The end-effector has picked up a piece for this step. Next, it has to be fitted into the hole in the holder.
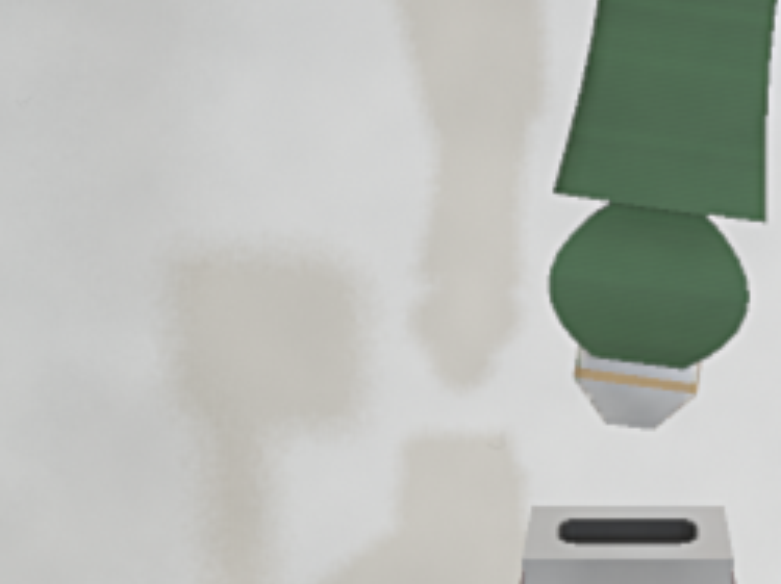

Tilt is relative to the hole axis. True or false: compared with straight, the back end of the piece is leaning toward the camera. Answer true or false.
false
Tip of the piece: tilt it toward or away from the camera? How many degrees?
Away, 6.7°
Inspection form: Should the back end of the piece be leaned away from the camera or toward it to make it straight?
The back end should be leaned 6.7° toward the camera.
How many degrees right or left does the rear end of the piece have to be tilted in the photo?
7.5° left.
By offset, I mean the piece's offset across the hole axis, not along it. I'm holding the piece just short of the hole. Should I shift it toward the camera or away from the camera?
I should shift it toward the camera.
